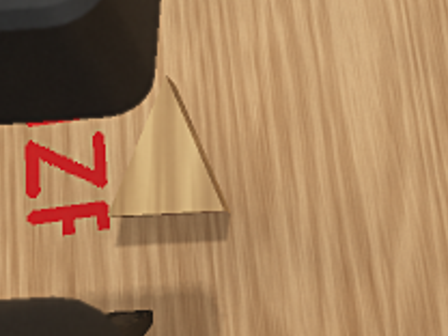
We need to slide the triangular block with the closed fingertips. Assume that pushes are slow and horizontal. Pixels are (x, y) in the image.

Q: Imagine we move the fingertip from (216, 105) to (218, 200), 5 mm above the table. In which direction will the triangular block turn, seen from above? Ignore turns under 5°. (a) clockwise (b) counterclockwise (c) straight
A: a
